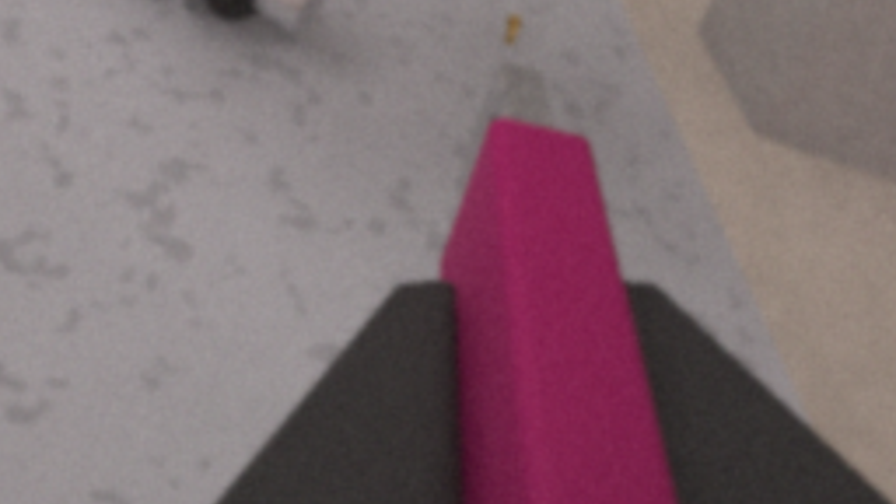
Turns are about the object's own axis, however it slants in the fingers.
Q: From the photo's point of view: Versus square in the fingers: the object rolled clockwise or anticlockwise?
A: Clockwise
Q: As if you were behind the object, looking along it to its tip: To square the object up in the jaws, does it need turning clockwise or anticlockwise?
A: Anticlockwise
